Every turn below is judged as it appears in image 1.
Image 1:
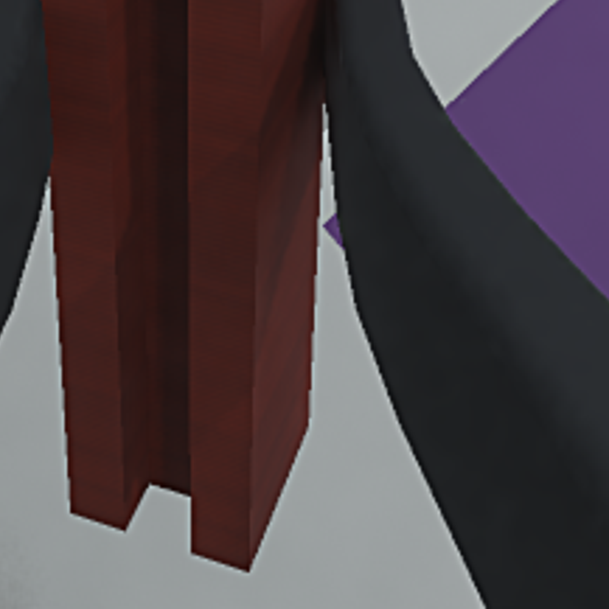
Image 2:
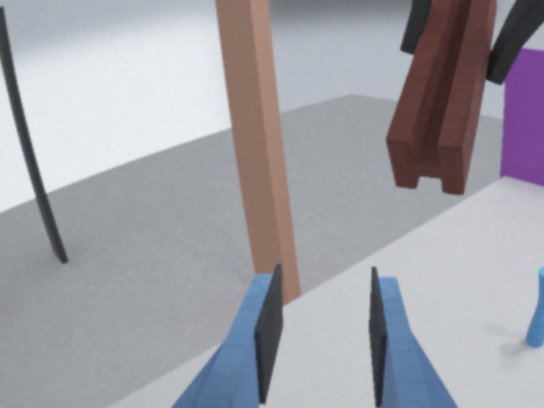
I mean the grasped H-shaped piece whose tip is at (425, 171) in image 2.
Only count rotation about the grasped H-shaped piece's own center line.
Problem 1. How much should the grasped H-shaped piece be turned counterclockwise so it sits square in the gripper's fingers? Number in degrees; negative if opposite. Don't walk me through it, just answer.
20.2
